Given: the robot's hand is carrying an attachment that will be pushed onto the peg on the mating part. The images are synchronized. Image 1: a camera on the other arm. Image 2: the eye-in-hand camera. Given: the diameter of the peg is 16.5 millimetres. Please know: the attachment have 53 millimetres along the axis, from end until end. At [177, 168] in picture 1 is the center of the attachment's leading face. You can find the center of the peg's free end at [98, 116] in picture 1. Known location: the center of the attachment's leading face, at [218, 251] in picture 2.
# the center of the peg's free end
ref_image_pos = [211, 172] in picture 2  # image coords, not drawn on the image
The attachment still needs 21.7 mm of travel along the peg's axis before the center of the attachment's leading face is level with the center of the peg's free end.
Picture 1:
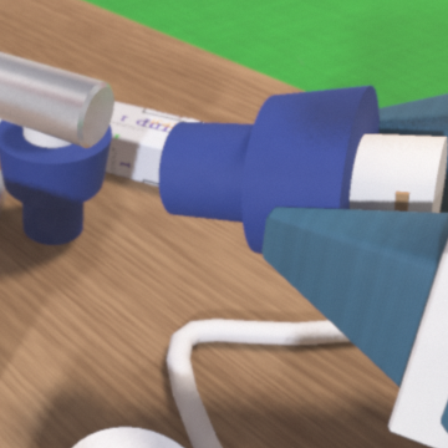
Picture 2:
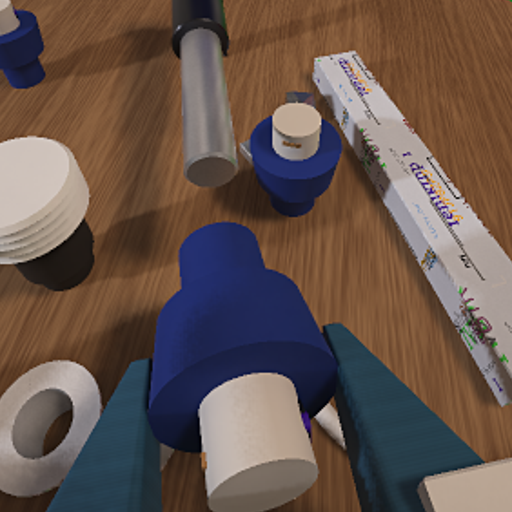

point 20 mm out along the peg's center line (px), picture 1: [173, 139]
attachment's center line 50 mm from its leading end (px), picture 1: [421, 186]
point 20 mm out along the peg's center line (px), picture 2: [216, 231]
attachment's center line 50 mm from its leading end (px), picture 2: [260, 467]
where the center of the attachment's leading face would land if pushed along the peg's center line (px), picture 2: [213, 187]
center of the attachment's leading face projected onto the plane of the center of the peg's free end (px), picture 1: [97, 142]
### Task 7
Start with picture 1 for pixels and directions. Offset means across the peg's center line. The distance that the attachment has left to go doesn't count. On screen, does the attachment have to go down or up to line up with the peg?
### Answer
Up
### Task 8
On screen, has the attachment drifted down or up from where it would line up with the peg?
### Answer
Down
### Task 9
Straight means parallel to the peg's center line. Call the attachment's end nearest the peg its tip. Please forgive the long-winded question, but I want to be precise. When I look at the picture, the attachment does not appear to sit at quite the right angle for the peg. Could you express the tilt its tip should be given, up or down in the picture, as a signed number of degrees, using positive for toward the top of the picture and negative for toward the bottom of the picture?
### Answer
+13°
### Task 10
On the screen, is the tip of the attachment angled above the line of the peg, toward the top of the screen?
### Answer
No
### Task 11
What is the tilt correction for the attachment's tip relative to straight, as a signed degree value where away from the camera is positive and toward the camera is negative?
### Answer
-3°
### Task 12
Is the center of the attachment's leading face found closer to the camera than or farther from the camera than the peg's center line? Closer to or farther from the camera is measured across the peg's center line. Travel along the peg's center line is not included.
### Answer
farther
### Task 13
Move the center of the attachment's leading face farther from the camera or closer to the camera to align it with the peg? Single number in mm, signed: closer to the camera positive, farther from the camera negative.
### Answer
3.9
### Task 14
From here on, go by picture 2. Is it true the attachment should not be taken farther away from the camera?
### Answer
Yes
